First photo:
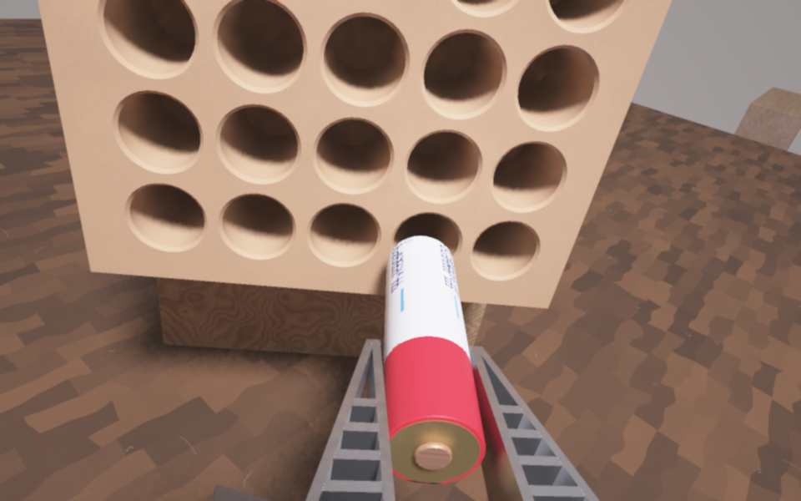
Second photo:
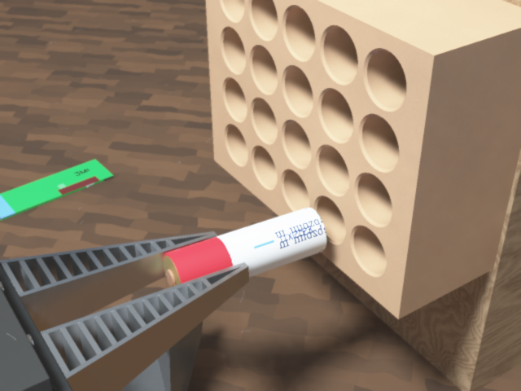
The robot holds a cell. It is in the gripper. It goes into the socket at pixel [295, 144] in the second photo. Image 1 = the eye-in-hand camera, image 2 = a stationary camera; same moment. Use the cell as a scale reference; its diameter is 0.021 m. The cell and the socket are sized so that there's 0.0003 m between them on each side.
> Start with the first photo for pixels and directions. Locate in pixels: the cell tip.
(419, 264)
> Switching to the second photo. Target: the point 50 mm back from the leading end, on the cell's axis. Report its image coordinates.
(215, 262)
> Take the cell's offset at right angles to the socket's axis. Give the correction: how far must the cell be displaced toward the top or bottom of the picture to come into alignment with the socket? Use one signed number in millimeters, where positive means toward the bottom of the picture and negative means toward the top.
-39.2 mm
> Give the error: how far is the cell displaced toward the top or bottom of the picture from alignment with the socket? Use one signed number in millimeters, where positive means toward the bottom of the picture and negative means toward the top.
+39.2 mm
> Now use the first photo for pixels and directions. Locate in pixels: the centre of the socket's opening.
(353, 157)
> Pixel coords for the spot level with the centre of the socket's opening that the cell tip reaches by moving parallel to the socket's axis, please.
(417, 253)
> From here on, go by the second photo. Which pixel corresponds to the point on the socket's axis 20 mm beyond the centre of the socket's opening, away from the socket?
(259, 157)
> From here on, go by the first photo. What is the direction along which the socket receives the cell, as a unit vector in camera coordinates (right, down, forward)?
[-0.07, -0.54, 0.84]
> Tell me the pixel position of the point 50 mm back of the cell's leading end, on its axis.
(427, 380)
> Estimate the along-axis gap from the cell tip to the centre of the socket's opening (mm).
6.5 mm
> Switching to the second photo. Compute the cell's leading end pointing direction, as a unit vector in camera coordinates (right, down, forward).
[0.88, -0.27, 0.40]
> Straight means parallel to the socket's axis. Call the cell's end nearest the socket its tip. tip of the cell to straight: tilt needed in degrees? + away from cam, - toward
+2.8°
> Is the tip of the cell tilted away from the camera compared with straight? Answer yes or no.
no
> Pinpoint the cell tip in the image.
(314, 229)
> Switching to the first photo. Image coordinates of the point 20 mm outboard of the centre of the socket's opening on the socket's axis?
(353, 187)
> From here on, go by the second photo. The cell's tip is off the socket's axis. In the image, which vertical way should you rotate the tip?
Up
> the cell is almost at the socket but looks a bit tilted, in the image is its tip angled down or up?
its tip is angled down.
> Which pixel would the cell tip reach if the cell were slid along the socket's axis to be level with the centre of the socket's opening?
(325, 224)
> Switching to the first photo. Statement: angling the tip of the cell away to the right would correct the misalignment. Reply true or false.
false
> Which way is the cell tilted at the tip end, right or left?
Right
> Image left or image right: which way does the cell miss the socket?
Image right
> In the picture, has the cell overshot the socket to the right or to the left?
It has overshot to the right.
